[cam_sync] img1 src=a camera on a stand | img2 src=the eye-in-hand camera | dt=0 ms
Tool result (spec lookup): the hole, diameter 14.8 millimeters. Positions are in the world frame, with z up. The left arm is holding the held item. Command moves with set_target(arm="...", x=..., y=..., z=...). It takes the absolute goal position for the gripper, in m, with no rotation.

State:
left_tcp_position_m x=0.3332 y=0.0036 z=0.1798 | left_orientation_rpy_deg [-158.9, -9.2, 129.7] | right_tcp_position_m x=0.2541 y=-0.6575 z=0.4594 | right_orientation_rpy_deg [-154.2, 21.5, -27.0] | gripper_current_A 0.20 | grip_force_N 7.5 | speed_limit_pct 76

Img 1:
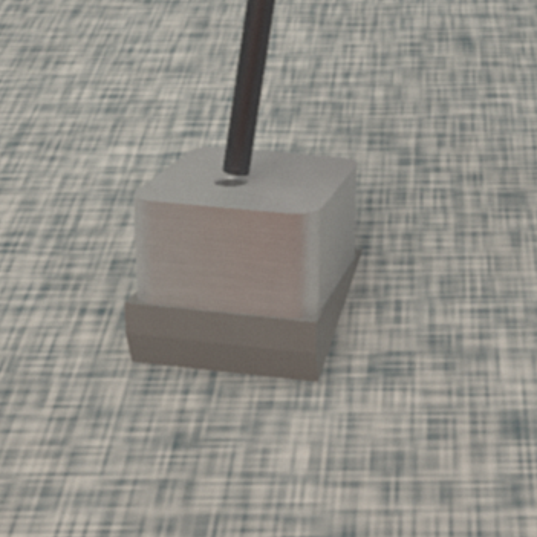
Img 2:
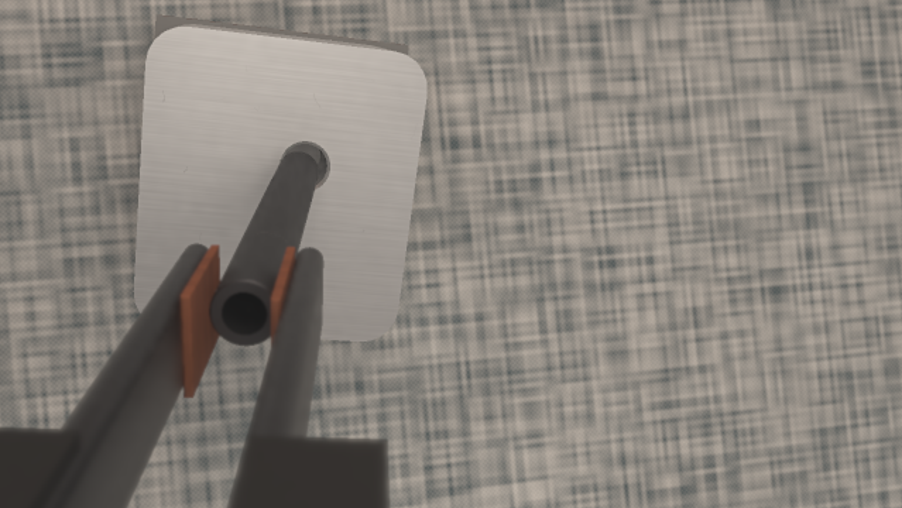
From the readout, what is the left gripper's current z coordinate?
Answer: 0.1798

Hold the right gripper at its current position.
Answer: set_target(arm="right", x=0.2541, y=-0.6575, z=0.4594)
